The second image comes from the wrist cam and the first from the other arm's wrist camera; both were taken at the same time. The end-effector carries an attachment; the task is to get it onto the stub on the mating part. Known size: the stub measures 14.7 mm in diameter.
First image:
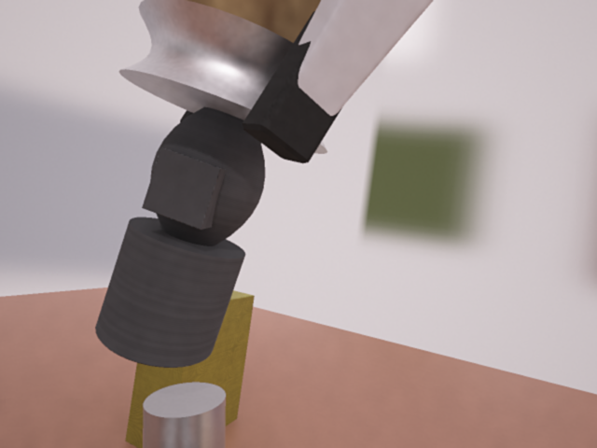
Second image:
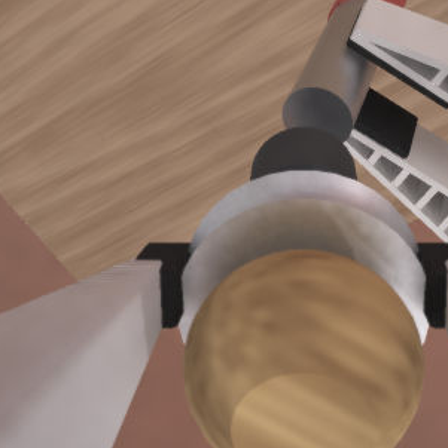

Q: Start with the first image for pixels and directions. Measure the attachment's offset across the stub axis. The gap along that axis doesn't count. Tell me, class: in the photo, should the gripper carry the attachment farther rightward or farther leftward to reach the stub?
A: It should carry it farther rightward.
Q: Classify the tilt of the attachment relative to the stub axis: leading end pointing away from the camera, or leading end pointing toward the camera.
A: away
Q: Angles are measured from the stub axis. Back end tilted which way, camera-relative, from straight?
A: Toward the camera.
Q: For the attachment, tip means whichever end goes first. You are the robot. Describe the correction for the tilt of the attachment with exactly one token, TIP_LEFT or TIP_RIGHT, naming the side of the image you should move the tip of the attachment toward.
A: TIP_RIGHT
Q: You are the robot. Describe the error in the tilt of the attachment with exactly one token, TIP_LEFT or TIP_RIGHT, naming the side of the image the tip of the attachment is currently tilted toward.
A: TIP_LEFT
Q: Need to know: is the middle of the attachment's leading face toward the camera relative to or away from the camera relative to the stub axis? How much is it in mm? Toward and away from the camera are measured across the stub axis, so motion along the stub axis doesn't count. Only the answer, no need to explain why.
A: toward, 1 mm
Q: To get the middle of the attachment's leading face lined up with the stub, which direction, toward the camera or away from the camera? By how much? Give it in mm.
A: away, 1 mm
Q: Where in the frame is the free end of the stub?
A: [185, 398]
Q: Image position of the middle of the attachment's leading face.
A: [157, 336]
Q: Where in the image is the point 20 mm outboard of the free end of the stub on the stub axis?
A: [186, 290]
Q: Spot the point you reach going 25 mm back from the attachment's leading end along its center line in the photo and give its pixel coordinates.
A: [200, 205]
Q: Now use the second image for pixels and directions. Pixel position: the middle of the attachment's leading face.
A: [303, 176]
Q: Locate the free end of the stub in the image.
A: [317, 119]
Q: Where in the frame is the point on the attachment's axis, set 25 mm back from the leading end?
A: [303, 233]
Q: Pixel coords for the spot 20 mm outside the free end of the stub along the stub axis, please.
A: [290, 176]
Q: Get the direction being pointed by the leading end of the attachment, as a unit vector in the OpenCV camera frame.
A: [0.00, -0.47, 0.88]
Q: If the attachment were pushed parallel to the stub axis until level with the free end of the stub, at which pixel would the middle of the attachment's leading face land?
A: [318, 141]
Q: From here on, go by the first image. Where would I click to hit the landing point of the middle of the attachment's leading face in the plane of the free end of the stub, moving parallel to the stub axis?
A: [156, 405]
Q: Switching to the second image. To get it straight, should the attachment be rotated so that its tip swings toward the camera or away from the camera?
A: Toward the camera
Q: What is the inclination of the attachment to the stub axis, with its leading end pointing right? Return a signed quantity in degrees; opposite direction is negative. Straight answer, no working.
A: -9
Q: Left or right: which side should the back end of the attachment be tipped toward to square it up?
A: Left
